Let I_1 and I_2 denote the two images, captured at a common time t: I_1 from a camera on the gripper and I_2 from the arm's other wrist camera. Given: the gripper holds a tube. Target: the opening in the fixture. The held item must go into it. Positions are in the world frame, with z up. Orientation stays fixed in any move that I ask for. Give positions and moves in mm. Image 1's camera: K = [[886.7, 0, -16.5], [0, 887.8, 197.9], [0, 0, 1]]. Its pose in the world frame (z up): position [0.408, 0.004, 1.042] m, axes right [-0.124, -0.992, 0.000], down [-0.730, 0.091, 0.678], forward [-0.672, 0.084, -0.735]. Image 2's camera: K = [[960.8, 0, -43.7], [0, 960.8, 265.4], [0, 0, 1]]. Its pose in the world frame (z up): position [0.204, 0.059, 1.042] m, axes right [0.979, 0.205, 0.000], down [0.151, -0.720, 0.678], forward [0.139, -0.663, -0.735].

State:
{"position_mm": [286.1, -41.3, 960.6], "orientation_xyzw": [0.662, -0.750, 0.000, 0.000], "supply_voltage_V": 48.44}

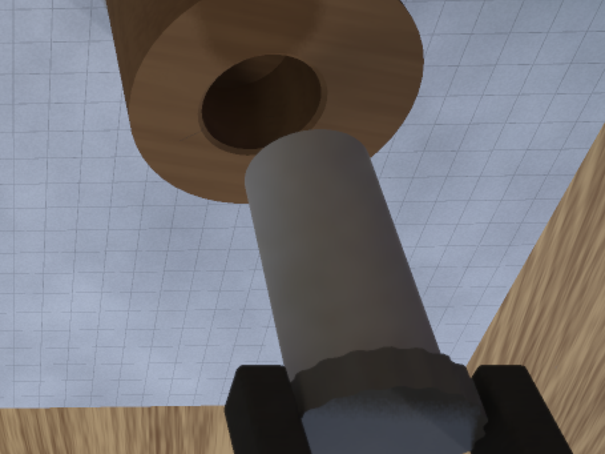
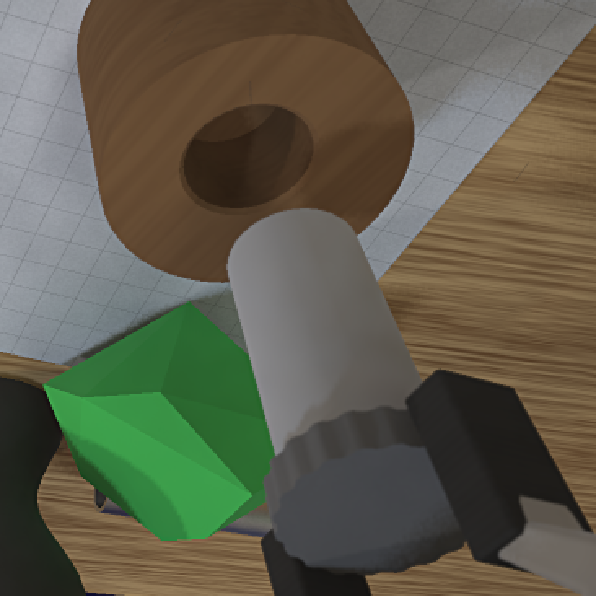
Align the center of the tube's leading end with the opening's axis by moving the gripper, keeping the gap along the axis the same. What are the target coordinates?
[282.8, -39.0, 960.6]
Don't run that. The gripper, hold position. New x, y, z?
[286.1, -41.3, 960.6]
